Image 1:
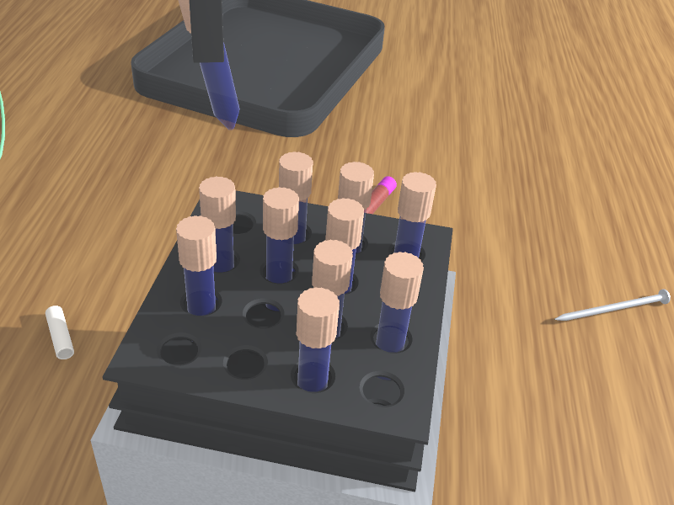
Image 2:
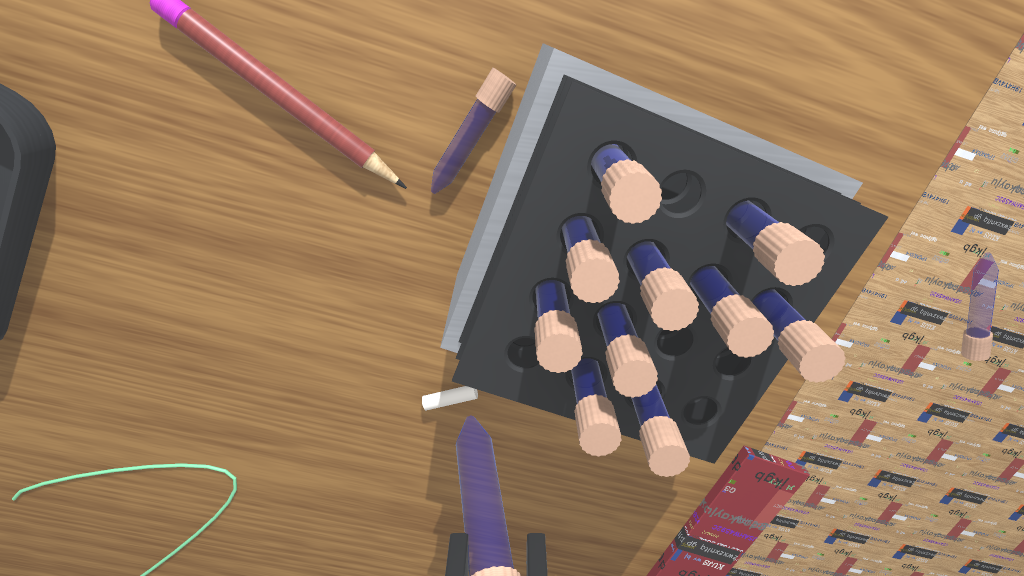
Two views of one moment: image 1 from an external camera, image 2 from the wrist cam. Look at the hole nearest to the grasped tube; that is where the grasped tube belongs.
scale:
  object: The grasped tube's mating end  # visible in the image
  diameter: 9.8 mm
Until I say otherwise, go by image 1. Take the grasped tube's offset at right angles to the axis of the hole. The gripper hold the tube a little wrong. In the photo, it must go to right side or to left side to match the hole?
Right side

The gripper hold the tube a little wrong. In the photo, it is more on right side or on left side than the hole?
Left side

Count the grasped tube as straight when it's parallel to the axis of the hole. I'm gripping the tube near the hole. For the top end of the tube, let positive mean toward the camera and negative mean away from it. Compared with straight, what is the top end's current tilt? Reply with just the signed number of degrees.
10

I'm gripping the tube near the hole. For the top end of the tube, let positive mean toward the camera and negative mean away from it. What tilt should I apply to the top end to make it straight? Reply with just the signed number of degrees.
-10

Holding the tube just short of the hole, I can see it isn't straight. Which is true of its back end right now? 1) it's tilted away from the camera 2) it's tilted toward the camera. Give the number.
2

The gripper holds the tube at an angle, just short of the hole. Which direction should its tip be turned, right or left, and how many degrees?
Left, 9 degrees

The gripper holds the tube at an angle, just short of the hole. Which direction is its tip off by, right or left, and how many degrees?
Right, 9 degrees

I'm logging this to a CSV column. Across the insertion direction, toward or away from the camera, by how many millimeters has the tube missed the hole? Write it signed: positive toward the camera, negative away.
-16
